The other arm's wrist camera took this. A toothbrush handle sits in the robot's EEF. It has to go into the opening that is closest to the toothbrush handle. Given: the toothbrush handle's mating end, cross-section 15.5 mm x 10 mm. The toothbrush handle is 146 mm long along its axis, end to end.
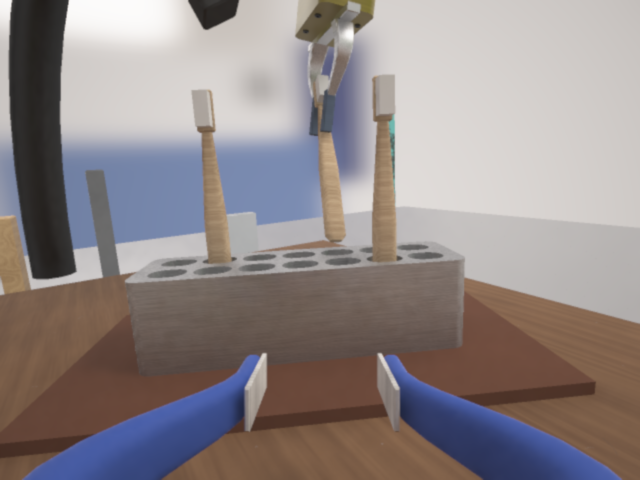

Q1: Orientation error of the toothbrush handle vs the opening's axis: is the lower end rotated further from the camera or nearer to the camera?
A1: nearer

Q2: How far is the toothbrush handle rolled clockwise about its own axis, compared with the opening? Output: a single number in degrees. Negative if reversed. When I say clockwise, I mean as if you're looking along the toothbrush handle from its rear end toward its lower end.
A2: -12.2

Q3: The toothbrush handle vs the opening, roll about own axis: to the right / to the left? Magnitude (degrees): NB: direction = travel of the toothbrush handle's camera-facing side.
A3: right, 12.2°

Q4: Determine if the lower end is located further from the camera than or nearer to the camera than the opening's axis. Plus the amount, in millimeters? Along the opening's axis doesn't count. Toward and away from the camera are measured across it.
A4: Hard to tell from this view: somewhere between 5 mm nearer and 8 mm further. A closer look or another angle would help.
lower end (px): [336, 240]
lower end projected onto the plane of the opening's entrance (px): [336, 250]
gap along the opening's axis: 7 mm
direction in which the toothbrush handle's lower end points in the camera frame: [0.08, 0.93, -0.36]

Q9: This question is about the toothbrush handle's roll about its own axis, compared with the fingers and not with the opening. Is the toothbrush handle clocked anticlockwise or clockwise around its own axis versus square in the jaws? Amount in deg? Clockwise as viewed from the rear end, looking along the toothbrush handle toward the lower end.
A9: clockwise, 2.3°

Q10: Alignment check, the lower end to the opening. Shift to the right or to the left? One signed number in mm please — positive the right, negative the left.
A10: 1

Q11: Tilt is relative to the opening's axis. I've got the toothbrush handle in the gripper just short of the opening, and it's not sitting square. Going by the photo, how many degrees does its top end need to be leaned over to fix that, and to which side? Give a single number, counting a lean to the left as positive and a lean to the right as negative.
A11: -3.6°

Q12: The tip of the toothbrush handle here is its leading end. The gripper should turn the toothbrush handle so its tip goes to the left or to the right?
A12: So the tip goes to the left.
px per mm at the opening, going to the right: 1.4
